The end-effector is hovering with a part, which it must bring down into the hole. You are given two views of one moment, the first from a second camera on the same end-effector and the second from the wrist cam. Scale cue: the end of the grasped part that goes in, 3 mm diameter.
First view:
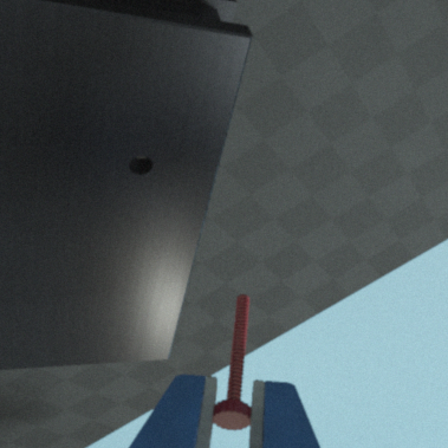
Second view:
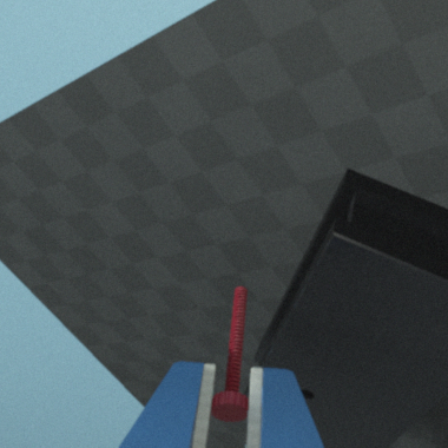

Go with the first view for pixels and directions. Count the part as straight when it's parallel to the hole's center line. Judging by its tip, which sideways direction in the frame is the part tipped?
Right
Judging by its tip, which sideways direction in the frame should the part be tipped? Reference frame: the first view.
Left
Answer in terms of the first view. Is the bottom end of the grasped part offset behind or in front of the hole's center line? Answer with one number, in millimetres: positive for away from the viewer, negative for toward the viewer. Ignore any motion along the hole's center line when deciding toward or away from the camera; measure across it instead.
+40.3
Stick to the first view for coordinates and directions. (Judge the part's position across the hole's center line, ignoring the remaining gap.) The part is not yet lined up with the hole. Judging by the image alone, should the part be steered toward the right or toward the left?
Toward the left
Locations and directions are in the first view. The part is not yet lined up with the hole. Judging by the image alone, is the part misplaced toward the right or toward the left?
Toward the right
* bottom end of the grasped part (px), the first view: x=243, y=297
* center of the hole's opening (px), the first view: x=141, y=165
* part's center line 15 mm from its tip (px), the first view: x=237, y=363
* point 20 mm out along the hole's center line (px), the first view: x=138, y=253
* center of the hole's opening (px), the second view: x=306, y=394
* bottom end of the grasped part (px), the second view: x=241, y=290
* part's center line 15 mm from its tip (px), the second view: x=235, y=355
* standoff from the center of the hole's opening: 2.2 mm
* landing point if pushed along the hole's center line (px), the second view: x=244, y=282
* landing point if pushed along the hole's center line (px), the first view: x=241, y=289
